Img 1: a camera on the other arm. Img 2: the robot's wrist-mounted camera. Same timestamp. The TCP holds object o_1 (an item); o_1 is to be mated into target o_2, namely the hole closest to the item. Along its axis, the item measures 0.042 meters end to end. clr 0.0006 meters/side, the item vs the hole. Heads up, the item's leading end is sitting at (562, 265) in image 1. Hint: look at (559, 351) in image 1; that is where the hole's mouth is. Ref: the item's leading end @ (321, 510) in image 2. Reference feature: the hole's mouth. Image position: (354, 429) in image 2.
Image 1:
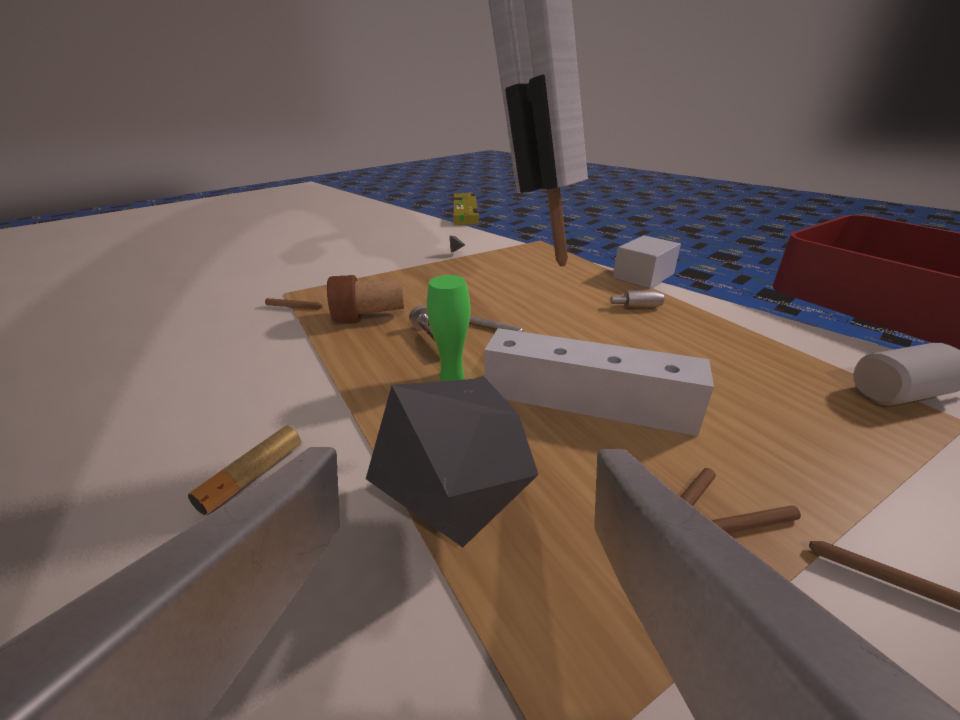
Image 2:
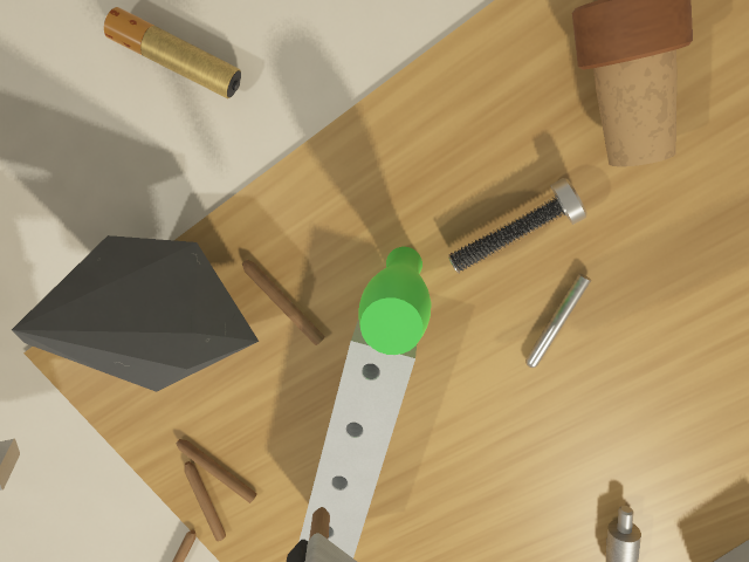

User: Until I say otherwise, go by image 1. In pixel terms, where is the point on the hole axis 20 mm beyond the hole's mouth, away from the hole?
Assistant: (563, 313)
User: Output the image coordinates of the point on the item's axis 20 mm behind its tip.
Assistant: (556, 216)
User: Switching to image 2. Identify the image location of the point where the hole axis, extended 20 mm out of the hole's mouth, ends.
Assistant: (345, 466)
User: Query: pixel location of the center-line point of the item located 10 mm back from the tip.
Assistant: (319, 531)
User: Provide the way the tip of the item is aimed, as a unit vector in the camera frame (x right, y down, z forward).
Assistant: [-0.03, -0.16, 0.99]
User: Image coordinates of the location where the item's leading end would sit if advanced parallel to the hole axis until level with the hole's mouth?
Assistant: (346, 423)
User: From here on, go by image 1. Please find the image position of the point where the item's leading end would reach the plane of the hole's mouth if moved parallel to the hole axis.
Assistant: (554, 354)
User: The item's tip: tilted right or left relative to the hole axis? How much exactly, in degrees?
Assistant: 12° right
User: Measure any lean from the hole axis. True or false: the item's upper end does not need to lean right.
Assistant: false
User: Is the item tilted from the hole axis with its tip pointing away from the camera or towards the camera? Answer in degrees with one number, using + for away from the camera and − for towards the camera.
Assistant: -7
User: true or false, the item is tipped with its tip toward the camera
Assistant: true
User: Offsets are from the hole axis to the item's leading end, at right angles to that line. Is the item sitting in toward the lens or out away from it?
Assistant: in
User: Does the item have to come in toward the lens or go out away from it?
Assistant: out
